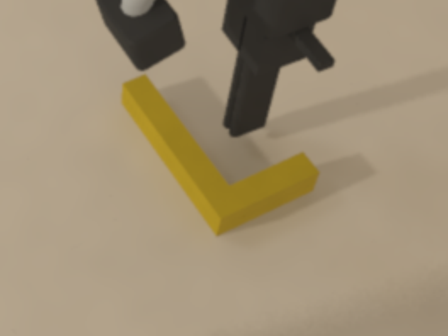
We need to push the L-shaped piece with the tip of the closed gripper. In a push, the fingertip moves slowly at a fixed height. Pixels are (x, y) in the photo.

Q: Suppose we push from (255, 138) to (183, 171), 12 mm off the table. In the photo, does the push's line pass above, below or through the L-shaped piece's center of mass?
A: Through it

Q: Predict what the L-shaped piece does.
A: It slides along with almost no turn.
